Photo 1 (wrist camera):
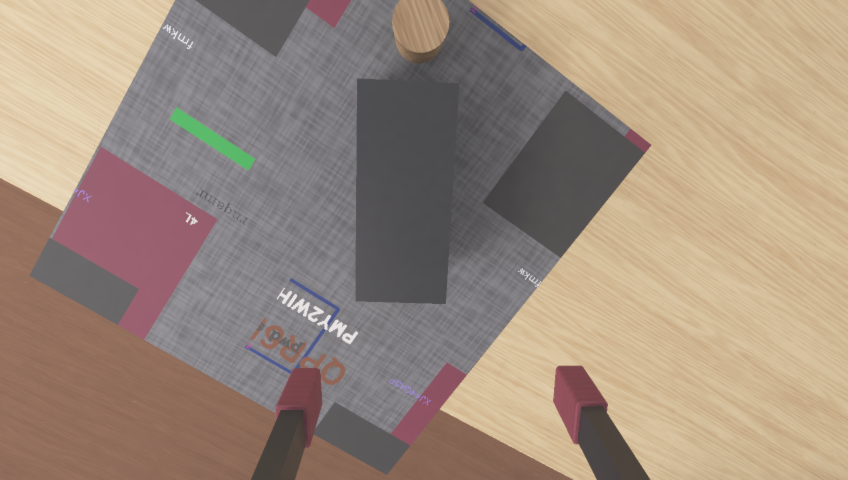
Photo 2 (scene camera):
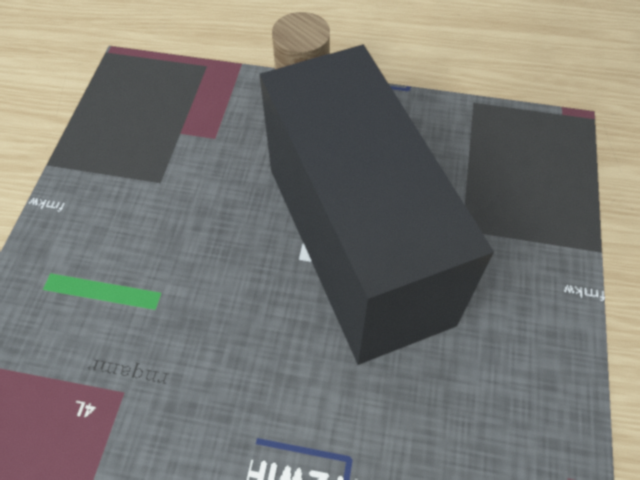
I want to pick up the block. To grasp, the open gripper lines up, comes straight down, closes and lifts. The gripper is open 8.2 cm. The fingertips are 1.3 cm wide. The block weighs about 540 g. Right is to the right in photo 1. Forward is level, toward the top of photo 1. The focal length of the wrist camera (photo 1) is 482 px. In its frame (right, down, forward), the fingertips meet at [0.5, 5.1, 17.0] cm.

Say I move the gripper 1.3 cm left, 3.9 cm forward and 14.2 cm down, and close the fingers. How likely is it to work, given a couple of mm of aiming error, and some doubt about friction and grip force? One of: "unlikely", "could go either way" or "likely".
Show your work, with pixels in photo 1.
Open fingertips: [337, 201] and [471, 201]
Their height above the table: 6.8 cm
Way in: clear.
The fingers overlap it by 1.1 cm from their tips.
Width at the pads: 5.6 cm
Once gripped, the pads press on it head-on.
Weight: about 540 g
Center of mass: [404, 187], 0.4 cm horizontally from the middle of where it's gripped
The pads can hold that.
Answer: likely
